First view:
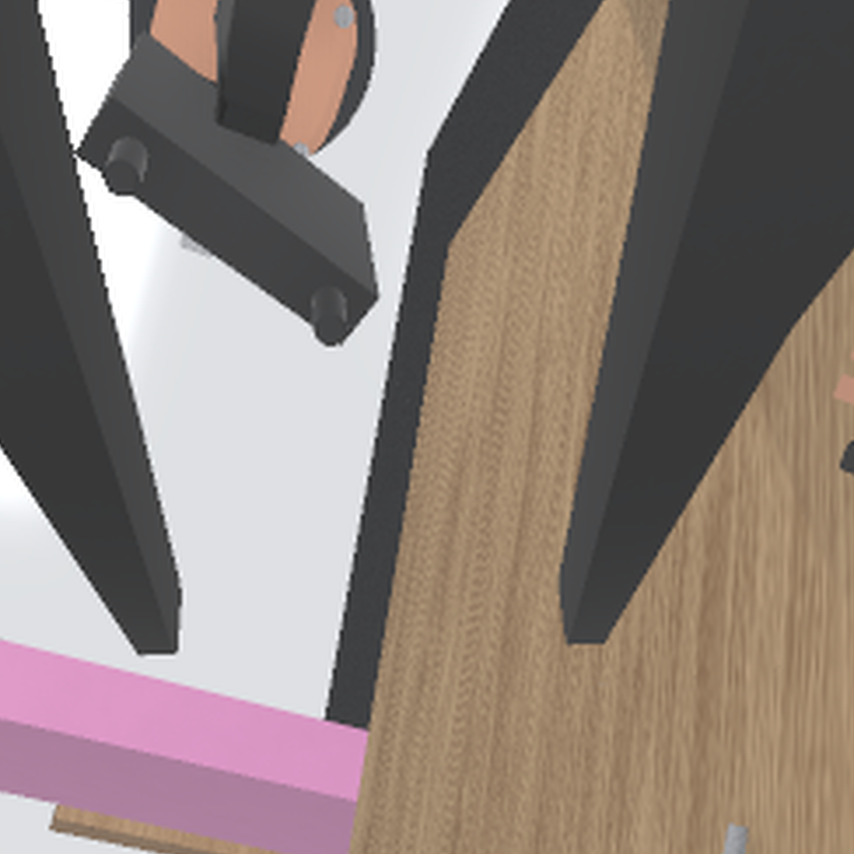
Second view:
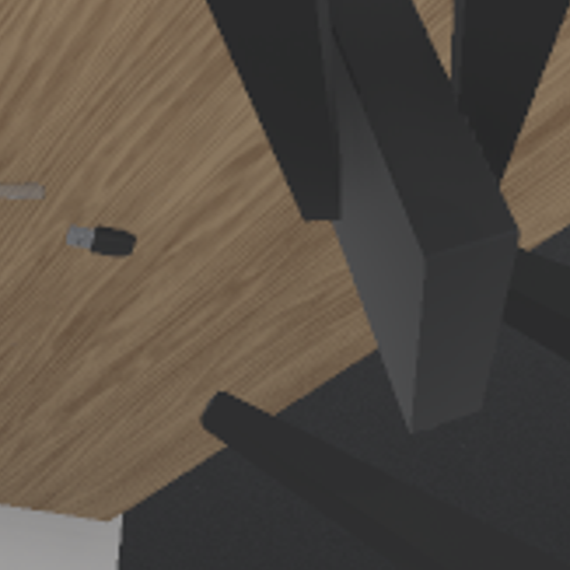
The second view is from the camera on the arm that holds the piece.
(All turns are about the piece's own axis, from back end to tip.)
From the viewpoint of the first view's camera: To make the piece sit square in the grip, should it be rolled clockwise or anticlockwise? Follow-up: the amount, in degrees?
Anticlockwise, 18 degrees
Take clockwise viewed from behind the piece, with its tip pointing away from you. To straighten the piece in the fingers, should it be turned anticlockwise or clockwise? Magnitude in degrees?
Clockwise, 18 degrees
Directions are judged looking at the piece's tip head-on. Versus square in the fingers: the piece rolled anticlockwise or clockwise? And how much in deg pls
Clockwise, 18 degrees
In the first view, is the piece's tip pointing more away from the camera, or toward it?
Toward
